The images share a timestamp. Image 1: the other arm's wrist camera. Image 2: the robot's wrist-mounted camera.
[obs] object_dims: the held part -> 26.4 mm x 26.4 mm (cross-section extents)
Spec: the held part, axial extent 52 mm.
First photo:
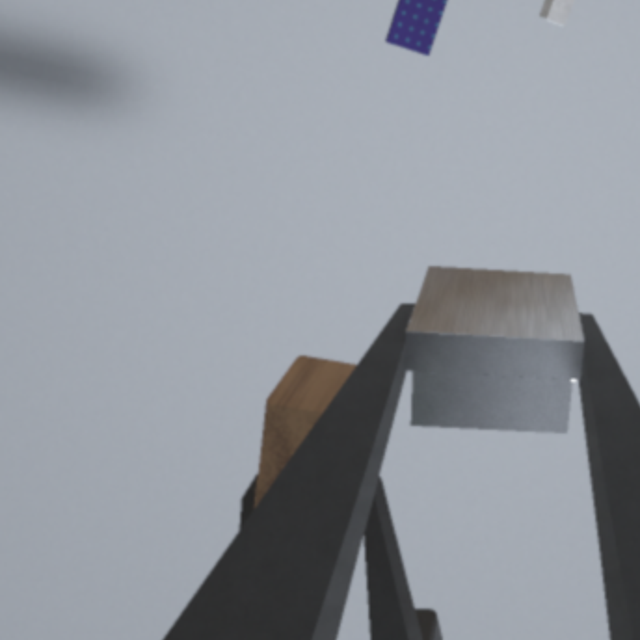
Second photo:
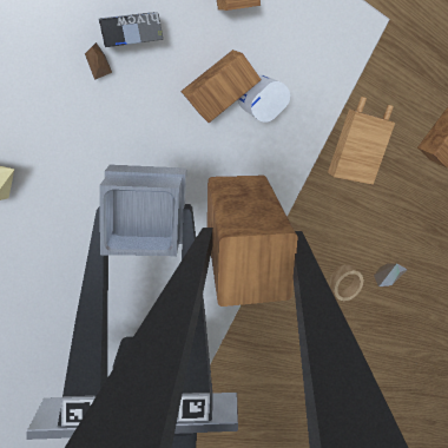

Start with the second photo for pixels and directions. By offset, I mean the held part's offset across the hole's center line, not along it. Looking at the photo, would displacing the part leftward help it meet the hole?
Yes
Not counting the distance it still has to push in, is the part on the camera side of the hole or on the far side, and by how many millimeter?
On the camera side, 22.6 mm.
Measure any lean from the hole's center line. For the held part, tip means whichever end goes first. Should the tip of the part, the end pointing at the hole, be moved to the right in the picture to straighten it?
Yes
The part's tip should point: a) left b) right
b
